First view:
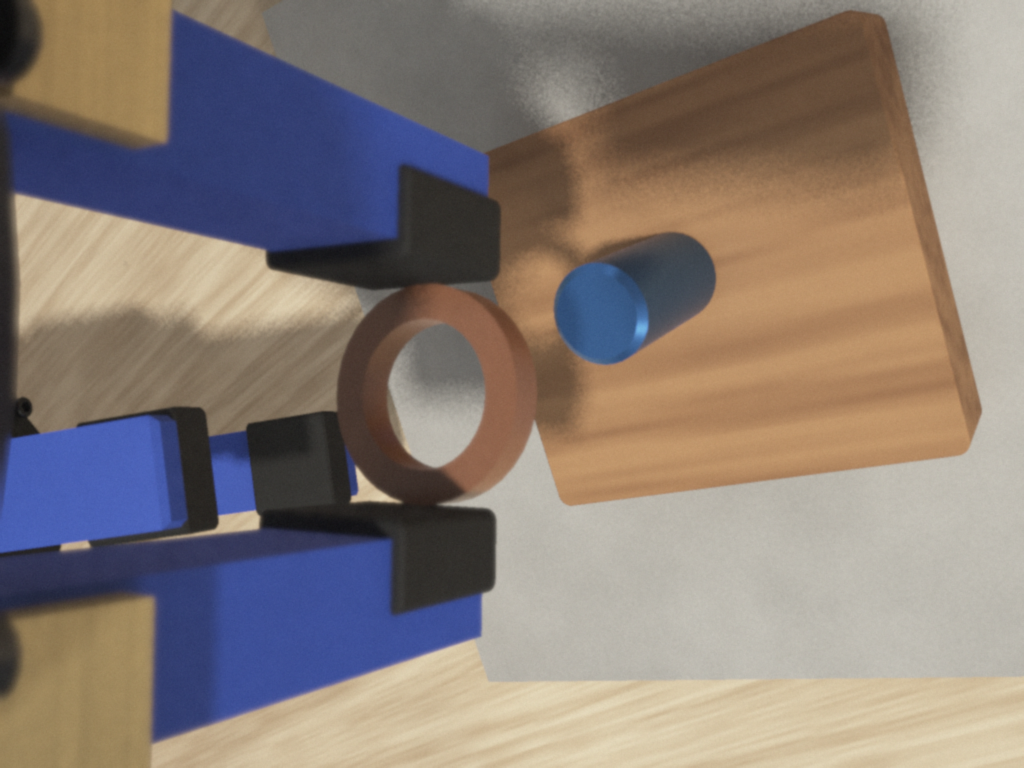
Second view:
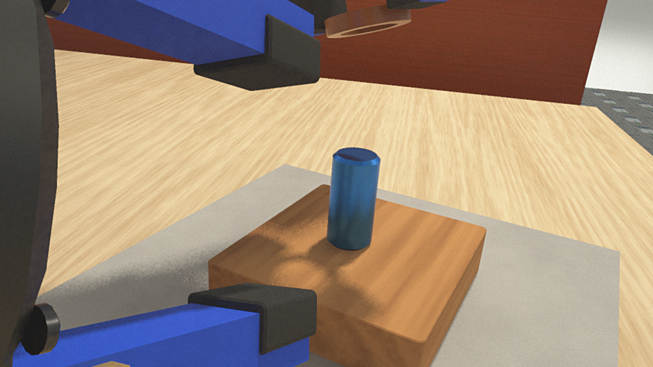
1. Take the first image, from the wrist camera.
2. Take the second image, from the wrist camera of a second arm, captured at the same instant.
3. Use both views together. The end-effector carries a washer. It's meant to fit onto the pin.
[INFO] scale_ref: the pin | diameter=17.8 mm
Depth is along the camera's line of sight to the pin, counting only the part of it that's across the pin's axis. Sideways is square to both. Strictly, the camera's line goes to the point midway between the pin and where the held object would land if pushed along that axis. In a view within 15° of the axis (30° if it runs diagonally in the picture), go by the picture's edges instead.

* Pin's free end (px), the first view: (596, 316)
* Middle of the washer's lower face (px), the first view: (444, 395)
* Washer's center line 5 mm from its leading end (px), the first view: (422, 394)
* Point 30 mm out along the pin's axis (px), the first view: (505, 362)
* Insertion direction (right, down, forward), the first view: [0.50, -0.28, 0.82]
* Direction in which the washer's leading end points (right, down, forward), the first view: [0.51, 0.04, 0.86]
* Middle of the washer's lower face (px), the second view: (368, 29)
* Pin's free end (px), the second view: (357, 154)
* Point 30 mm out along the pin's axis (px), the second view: (364, 72)
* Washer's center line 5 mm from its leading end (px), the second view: (366, 14)
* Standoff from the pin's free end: 0.044 m
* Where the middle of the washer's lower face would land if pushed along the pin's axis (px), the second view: (356, 155)
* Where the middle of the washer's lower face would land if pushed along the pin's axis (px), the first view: (591, 320)
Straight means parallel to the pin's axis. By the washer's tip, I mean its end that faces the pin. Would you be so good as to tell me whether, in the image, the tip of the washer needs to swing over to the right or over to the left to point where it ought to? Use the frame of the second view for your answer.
It needs to swing 15° over to the left.
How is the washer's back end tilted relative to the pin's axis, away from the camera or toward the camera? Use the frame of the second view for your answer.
Away
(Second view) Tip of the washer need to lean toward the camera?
No
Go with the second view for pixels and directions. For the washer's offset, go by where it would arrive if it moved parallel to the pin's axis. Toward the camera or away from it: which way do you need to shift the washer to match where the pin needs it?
Away
